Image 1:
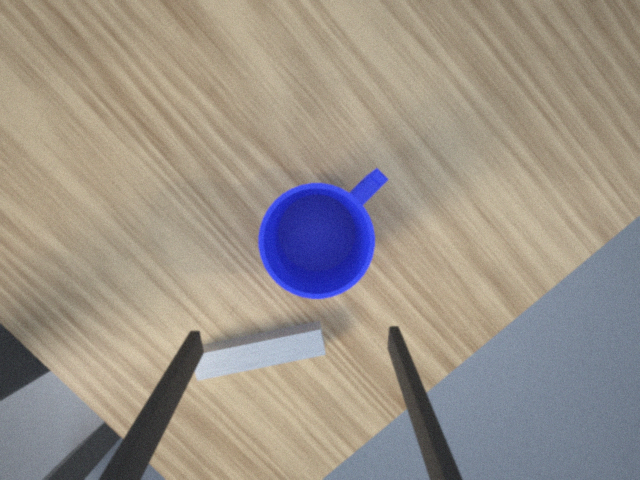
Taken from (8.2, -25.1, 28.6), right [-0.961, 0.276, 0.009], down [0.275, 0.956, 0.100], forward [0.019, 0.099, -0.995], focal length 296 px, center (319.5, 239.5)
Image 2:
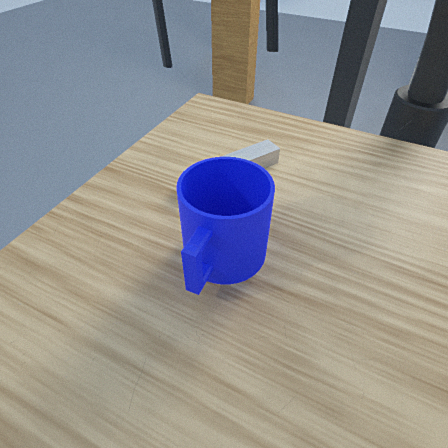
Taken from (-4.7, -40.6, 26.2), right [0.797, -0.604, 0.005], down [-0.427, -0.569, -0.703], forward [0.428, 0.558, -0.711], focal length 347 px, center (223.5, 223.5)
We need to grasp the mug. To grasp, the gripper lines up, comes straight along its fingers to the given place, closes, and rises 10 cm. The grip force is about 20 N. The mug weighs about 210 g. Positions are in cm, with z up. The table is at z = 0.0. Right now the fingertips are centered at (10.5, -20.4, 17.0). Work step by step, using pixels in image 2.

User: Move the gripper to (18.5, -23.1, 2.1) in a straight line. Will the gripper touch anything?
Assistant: Path of the gripper's tip: (222, 59) to (298, 197)
Height above the table: 17.0 cm to 2.1 cm
After 10.0 cm, a finger hits the mug at (231, 159).
Answer: Yes.
